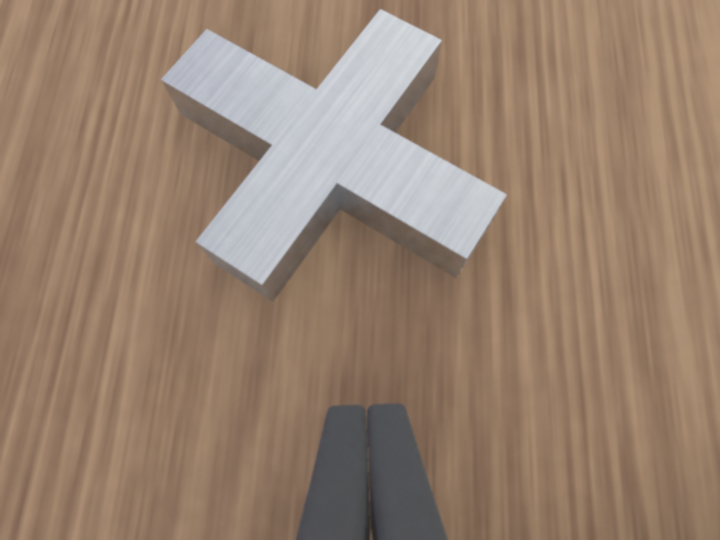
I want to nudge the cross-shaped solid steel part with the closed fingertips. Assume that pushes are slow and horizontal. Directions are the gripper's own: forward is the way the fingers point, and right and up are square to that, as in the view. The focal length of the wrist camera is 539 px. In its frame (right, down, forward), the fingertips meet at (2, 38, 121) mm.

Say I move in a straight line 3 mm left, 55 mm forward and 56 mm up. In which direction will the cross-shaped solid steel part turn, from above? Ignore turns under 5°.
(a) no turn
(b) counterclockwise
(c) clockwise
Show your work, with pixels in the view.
The push goes from (367, 441) to (347, 137).
In the view, it goes mostly up.
The center of mass is at (328, 150). Projected to the push's height, it's at (327, 144).
The push's line passes right of the center of mass.
Pushing up, right of the center of mass, turns it counterclockwise.
Answer: b

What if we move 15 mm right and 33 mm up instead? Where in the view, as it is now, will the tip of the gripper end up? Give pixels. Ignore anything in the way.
(439, 313)
